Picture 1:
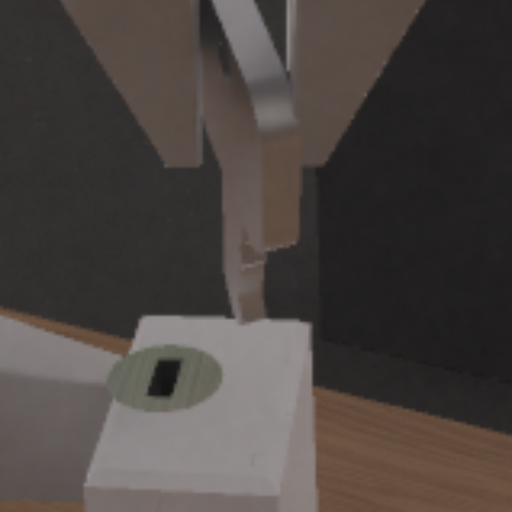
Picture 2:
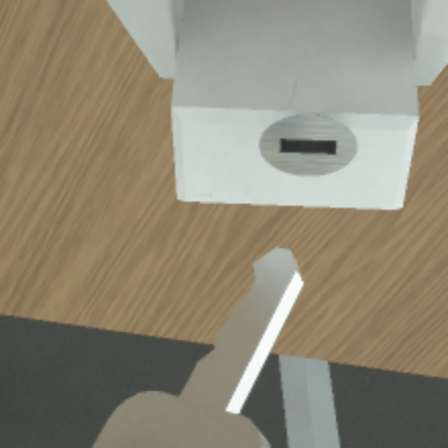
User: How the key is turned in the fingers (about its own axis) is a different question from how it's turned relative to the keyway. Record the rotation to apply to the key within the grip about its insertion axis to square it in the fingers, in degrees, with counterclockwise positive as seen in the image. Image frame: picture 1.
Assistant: -17°

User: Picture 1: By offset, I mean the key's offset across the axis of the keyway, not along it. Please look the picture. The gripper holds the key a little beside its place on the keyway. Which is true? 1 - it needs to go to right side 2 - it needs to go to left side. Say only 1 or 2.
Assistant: 2

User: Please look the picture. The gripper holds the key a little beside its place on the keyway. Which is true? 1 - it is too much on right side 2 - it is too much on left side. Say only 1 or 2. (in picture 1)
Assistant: 1

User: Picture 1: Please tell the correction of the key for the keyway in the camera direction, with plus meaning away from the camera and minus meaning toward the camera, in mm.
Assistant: +4.3 mm

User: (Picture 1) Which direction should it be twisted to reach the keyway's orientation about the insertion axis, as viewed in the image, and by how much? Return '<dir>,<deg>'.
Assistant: clockwise,24

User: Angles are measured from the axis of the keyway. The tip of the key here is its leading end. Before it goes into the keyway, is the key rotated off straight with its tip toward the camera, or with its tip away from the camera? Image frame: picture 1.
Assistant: It's rotated with its tip away from the camera.

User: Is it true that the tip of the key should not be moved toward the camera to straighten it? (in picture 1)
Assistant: No

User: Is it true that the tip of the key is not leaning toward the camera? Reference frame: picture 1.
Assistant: Yes
